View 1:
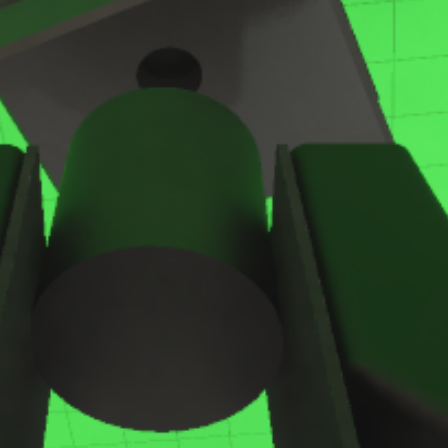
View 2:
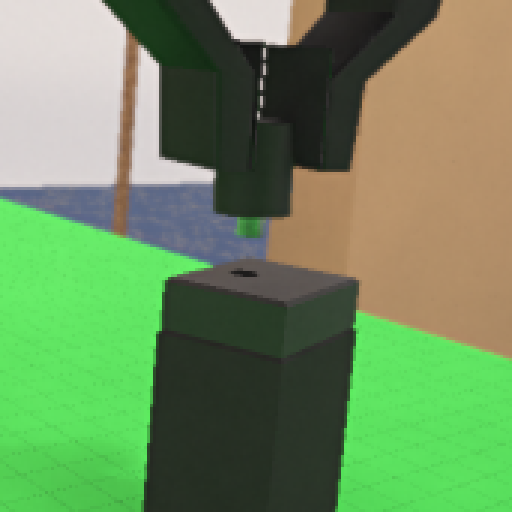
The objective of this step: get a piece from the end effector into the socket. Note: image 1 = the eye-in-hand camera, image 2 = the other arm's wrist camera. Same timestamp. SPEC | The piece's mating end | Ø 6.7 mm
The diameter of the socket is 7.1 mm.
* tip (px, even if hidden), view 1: [164, 138]
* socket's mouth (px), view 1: [169, 76]
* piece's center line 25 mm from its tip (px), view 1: [155, 334]
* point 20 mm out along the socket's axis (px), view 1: [172, 194]
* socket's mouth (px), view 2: [244, 273]
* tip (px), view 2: [250, 235]
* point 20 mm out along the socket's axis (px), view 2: [252, 187]
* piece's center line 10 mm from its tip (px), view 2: [252, 191]
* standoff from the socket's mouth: 0.94 cm
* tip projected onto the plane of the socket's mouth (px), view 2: [246, 275]
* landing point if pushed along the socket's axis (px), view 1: [164, 88]
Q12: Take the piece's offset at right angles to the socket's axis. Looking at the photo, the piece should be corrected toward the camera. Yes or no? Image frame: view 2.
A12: No
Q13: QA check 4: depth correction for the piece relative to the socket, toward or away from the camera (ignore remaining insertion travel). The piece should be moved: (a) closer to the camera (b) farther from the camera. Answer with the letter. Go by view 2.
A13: b
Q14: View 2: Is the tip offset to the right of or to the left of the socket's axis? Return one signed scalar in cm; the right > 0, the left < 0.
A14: +0.05
